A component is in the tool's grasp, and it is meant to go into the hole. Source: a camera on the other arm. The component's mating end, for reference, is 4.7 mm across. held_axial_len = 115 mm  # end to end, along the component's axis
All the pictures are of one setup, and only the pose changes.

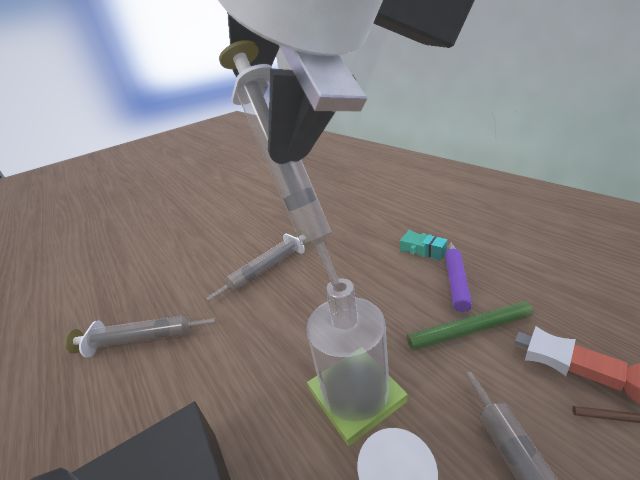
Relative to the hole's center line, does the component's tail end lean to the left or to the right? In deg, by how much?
14 degrees left
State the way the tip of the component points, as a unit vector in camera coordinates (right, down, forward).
[0.39, 0.92, 0.04]

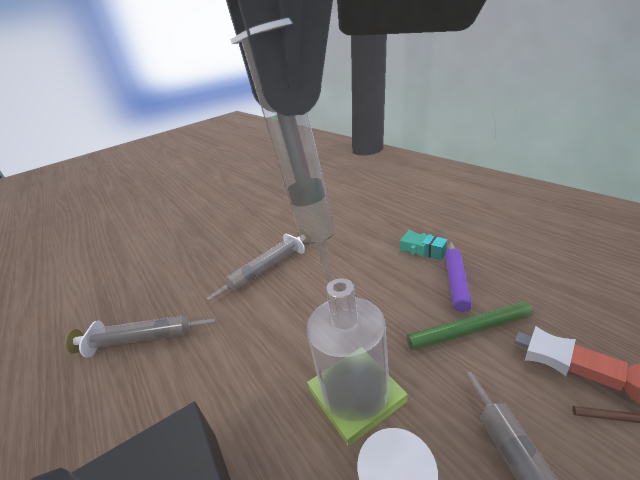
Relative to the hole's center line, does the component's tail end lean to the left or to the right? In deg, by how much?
4 degrees left
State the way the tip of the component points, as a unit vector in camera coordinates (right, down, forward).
[0.23, 0.85, 0.47]

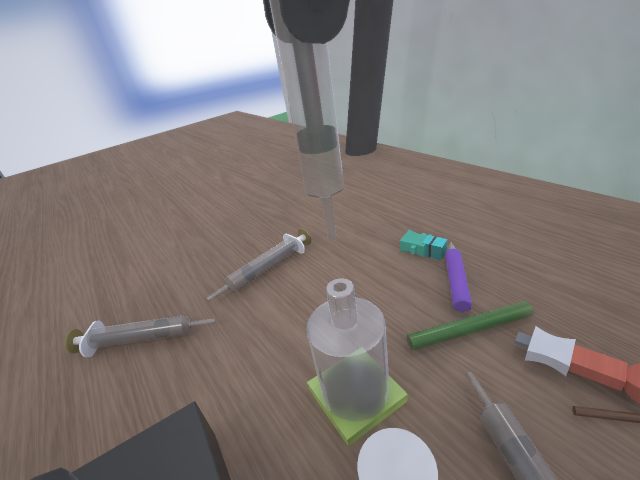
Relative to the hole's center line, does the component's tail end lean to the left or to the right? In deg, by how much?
0 degrees
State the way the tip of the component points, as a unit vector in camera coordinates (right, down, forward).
[0.15, 0.83, 0.54]
